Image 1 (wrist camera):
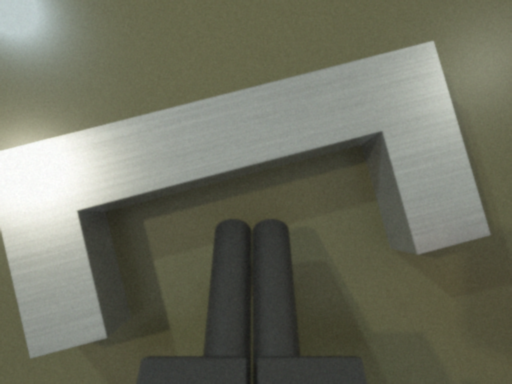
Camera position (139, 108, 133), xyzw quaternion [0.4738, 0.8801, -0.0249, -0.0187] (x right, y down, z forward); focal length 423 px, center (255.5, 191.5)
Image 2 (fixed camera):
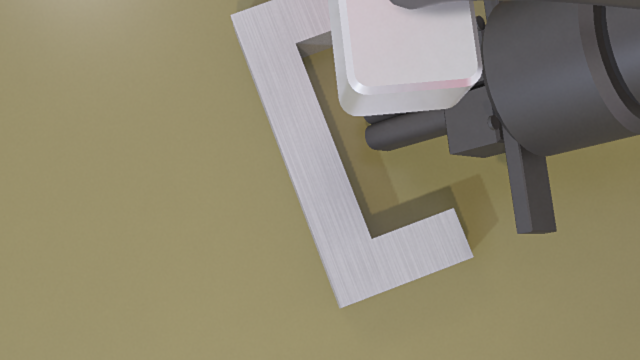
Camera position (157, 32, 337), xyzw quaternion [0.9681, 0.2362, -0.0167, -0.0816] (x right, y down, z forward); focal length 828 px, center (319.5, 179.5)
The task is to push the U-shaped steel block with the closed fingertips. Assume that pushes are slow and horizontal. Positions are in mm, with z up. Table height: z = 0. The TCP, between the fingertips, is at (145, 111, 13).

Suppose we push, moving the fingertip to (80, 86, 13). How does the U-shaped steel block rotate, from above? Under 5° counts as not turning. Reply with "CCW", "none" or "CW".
CCW

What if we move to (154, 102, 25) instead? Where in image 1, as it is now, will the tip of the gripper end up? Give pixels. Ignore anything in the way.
(201, 256)

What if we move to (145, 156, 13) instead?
(384, 329)
